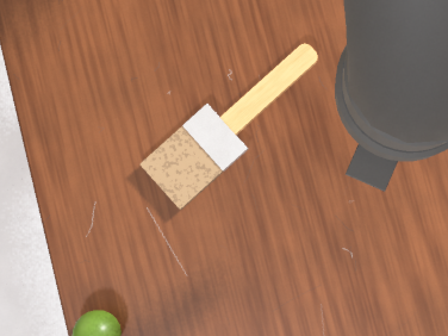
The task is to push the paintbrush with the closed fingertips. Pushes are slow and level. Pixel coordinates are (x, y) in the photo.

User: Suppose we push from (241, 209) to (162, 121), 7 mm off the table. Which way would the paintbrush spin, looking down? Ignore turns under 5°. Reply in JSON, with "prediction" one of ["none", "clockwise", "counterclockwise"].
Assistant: {"prediction": "clockwise"}
